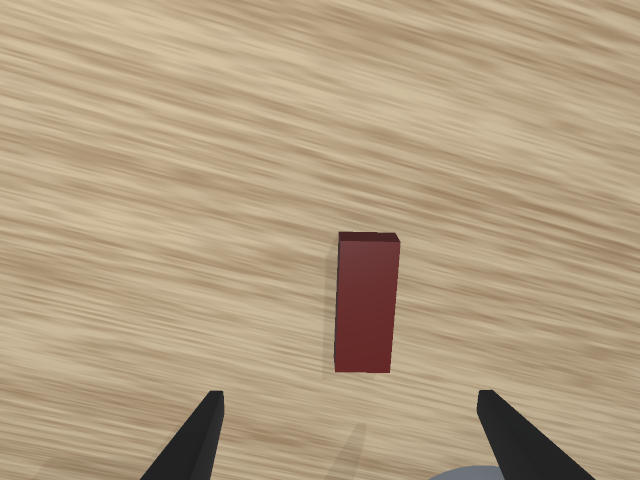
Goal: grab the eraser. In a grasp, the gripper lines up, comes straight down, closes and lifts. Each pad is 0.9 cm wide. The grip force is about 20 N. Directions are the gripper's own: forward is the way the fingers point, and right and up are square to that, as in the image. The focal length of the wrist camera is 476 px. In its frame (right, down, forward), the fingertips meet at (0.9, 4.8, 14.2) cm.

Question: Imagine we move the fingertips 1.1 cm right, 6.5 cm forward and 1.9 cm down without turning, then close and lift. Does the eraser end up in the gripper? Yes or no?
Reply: Yes

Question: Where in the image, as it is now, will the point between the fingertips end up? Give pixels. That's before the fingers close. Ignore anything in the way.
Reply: (363, 345)
